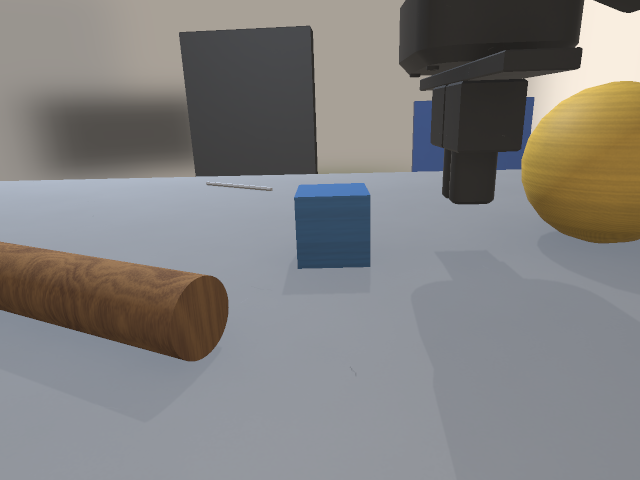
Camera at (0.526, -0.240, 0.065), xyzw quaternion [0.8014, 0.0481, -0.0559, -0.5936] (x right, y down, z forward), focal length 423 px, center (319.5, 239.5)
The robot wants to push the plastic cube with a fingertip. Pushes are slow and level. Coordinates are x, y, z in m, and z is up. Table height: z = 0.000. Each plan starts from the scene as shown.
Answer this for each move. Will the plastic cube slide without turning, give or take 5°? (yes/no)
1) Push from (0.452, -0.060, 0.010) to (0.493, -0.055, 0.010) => yes
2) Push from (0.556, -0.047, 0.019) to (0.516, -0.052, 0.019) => yes
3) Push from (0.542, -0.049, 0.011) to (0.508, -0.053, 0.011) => yes
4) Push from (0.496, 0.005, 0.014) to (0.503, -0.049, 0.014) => yes
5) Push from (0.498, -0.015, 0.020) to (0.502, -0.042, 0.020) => yes
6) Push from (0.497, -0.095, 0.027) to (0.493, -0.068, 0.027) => no
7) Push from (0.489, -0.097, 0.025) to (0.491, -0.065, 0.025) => no
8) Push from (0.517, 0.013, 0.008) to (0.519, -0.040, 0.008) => no
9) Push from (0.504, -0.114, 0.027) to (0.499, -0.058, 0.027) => no
